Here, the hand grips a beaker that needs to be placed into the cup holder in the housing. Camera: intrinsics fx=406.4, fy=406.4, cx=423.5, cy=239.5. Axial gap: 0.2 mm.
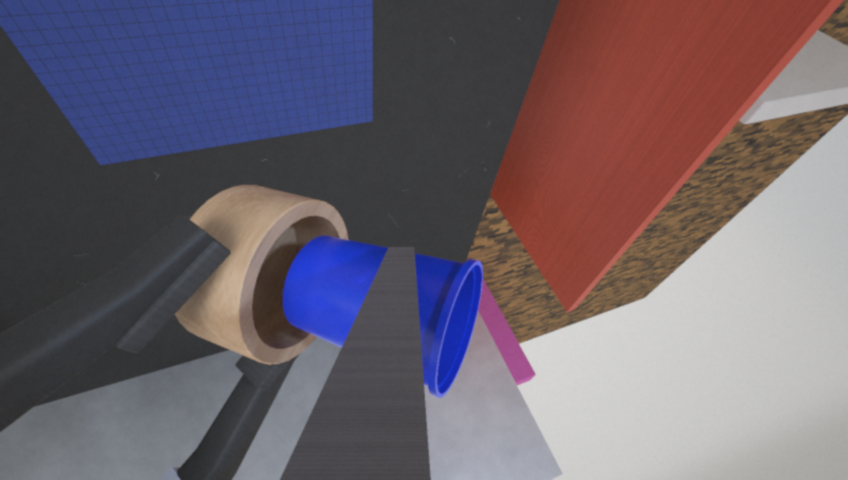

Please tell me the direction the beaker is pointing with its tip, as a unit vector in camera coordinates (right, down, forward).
[-0.91, -0.23, 0.33]
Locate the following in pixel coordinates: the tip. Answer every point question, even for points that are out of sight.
(315, 281)
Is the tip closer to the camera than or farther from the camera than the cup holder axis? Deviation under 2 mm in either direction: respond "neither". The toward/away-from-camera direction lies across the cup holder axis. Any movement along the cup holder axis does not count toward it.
Farther
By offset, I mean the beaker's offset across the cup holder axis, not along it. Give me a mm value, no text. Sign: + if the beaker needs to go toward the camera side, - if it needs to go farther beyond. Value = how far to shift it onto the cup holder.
6
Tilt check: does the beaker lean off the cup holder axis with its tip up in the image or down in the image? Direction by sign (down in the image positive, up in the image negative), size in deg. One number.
0.0
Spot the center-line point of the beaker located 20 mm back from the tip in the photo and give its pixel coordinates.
(372, 299)
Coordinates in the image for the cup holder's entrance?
(303, 282)
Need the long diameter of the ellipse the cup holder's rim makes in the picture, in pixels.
140
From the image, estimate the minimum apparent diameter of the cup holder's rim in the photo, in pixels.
79
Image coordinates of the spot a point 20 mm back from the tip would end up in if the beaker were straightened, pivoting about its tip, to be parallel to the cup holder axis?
(372, 299)
